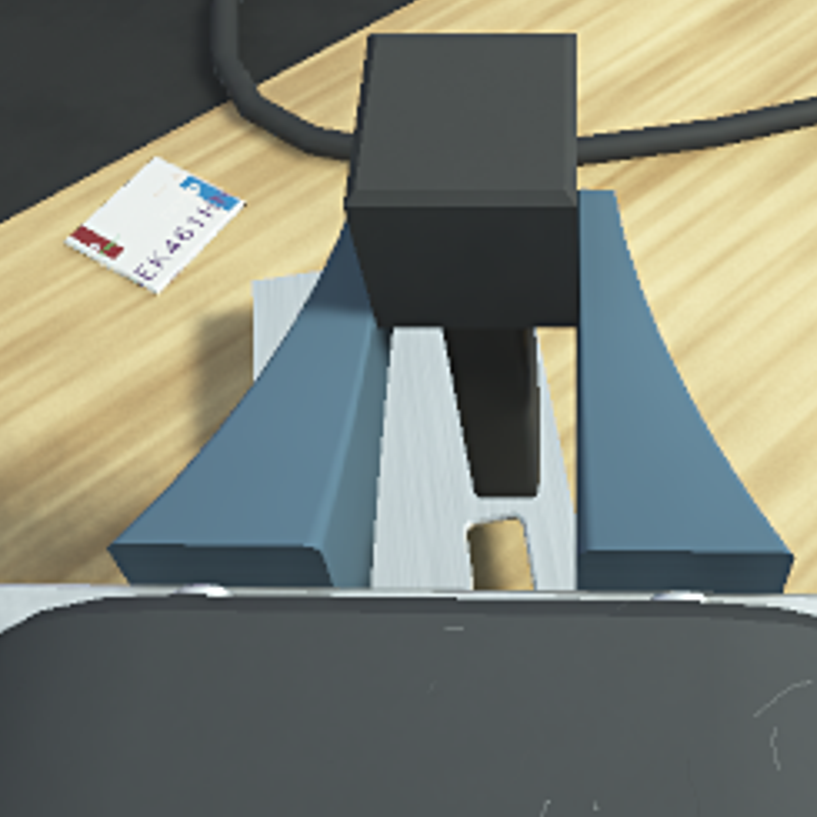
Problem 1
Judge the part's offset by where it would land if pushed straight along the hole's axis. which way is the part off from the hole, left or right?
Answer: right
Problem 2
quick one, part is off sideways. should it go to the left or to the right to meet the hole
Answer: to the left
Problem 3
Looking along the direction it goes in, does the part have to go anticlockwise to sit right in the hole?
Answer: Yes
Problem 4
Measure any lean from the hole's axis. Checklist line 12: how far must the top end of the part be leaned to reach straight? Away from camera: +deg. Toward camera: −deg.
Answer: 4°
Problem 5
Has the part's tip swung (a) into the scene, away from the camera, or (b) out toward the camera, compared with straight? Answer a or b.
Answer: a
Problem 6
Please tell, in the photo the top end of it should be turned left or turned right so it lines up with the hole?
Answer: right
